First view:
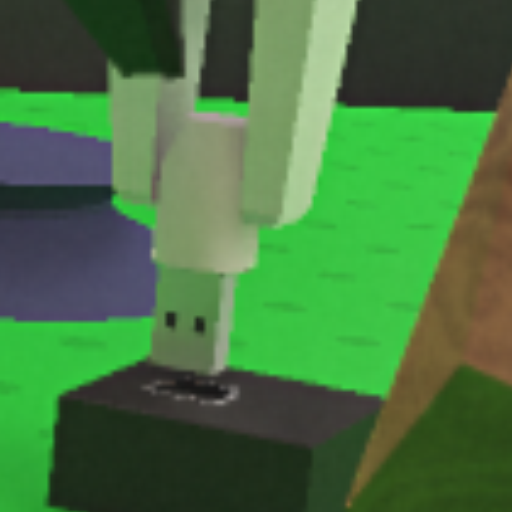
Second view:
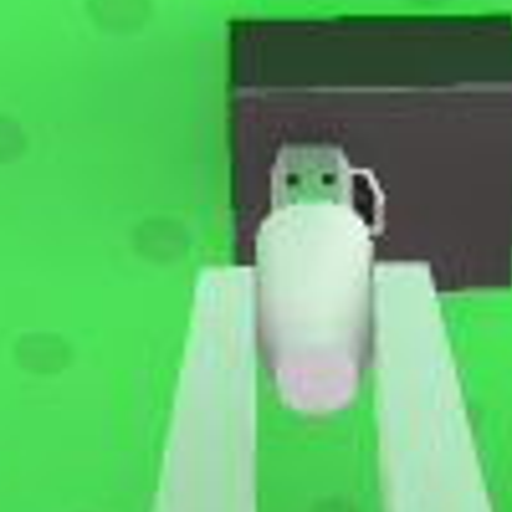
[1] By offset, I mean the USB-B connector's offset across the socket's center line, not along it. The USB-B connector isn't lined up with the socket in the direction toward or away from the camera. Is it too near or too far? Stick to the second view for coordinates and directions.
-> Too near
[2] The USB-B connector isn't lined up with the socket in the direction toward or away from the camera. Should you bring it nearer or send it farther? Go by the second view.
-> Farther
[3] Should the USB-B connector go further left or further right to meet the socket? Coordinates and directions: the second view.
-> right
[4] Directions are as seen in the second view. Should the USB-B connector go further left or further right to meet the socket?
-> right
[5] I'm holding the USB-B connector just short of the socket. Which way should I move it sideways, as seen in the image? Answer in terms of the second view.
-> Right.
